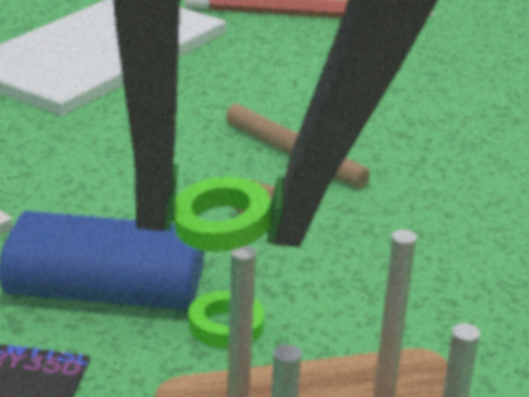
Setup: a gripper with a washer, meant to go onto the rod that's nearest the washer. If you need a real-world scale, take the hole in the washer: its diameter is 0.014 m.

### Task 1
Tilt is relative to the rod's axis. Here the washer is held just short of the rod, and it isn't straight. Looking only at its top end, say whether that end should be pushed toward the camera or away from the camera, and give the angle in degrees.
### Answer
Away from the camera, 4.4°
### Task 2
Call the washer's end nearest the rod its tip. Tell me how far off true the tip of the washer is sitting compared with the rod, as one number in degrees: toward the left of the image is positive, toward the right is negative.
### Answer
-7.1°
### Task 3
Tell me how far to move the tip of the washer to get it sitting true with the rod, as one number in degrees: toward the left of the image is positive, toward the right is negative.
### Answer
7.1°
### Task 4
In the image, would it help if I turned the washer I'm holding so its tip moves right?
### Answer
No
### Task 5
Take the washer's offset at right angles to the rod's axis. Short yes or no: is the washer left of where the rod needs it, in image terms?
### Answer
Yes
